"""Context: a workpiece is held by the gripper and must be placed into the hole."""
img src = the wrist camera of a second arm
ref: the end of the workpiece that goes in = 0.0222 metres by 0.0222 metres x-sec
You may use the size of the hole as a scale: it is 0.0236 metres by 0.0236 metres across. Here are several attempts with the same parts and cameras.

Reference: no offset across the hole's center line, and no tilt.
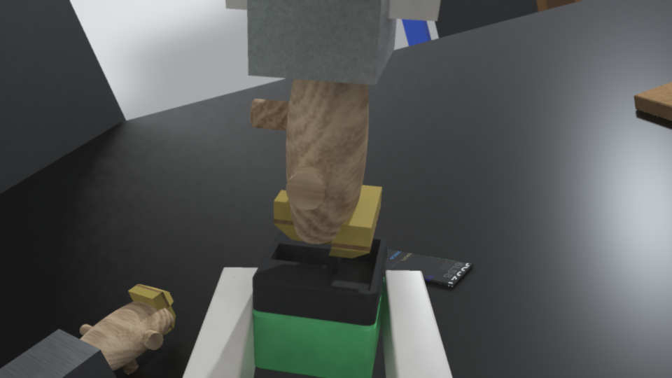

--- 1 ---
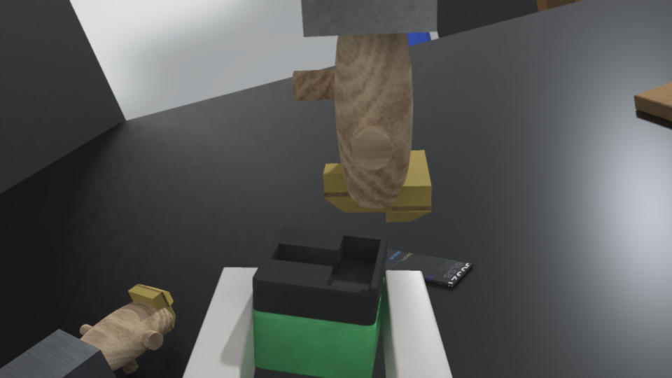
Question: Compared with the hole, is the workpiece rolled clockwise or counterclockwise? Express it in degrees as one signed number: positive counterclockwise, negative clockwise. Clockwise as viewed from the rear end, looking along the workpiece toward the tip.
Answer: 5

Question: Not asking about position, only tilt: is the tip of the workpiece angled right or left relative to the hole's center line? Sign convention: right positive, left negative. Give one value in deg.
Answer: 5

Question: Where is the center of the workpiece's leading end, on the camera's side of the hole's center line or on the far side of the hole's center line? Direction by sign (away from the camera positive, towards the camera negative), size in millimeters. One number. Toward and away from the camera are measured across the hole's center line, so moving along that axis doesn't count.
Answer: 1.1

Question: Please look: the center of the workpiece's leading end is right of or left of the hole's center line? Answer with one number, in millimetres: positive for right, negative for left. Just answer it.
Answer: 11.1

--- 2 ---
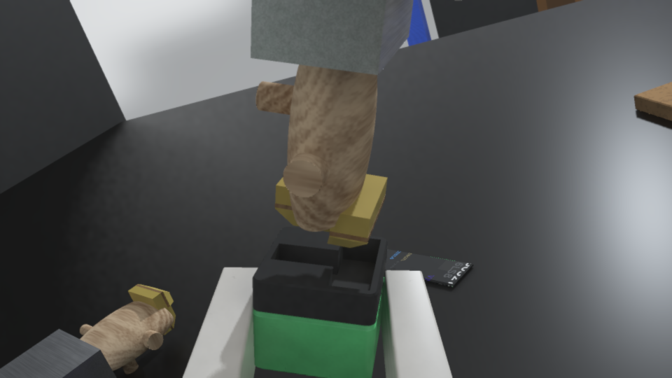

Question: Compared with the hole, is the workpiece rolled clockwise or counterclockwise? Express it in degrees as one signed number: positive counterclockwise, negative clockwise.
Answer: -4

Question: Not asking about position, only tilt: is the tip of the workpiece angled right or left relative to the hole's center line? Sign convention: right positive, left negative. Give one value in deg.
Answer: -2

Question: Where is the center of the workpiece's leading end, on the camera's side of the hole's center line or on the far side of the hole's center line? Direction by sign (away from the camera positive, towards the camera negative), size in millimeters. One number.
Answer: 0.2

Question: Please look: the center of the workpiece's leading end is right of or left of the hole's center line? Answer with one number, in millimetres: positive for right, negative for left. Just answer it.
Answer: 0.1

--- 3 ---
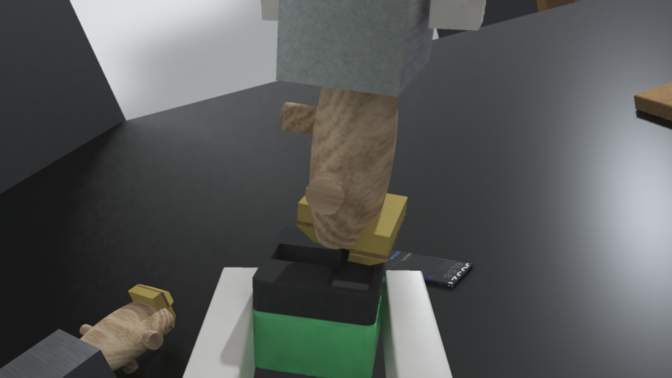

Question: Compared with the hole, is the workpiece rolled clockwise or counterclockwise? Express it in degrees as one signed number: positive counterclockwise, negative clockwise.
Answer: -6

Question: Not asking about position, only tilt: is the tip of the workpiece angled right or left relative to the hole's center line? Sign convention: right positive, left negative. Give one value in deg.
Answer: -2

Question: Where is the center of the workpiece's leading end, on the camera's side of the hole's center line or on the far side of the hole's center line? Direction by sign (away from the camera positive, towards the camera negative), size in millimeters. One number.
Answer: 1.0

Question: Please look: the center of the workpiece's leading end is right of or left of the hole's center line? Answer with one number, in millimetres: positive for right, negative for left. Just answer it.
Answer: 4.9

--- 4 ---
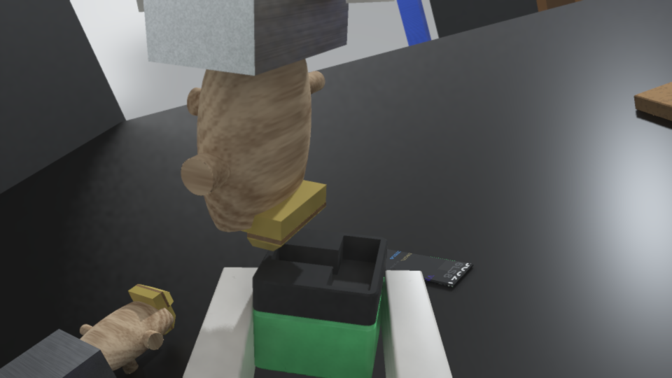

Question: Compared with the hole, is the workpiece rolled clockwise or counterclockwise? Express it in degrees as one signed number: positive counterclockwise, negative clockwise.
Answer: -13

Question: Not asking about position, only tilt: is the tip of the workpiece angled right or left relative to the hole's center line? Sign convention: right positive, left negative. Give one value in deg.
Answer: 0

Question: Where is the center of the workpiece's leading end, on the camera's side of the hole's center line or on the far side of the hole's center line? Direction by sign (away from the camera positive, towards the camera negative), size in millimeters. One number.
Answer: 2.8

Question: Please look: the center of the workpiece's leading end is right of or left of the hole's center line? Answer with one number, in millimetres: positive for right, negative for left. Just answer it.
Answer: -14.7

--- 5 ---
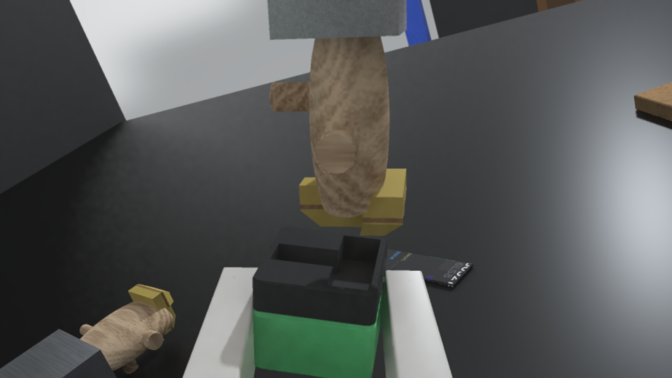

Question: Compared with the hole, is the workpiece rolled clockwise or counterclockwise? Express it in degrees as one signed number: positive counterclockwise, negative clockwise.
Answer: 1

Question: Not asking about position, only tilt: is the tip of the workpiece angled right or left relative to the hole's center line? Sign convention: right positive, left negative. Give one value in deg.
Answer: 4

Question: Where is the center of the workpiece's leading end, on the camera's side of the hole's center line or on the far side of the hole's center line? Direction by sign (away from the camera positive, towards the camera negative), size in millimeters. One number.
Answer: -1.9

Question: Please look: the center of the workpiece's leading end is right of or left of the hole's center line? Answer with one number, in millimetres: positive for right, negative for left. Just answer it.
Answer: 6.2

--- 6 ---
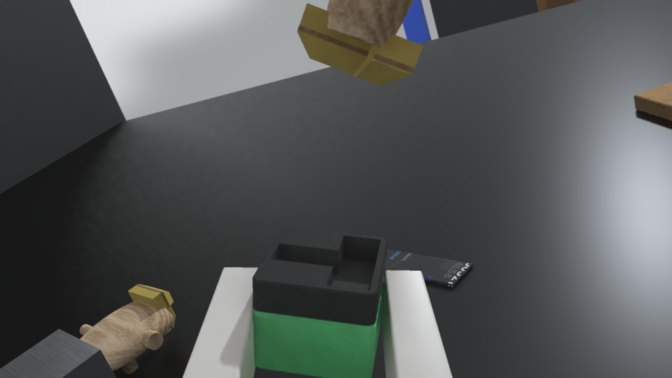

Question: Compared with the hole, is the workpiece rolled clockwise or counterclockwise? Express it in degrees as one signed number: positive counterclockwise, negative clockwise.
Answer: 13

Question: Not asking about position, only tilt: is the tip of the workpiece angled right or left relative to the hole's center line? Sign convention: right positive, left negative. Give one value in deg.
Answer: -18

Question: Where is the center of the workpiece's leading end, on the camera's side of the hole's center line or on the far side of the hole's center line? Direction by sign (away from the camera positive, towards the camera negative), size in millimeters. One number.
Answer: 0.7

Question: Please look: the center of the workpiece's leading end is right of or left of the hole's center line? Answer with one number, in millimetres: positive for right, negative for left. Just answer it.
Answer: 2.3

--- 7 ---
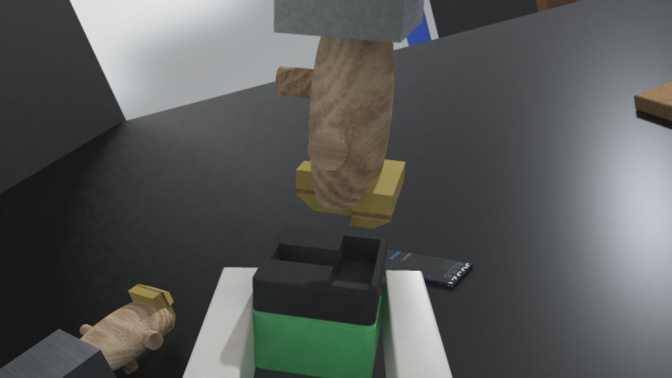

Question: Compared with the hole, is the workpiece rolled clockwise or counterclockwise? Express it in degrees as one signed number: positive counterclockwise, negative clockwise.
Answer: -3

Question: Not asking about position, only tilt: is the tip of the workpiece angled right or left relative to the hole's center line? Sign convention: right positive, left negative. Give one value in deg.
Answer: -1

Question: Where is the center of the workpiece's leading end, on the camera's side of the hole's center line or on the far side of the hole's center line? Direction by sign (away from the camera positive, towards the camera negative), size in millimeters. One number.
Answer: 1.7

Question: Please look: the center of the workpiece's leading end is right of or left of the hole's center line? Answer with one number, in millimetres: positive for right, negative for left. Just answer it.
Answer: 4.5
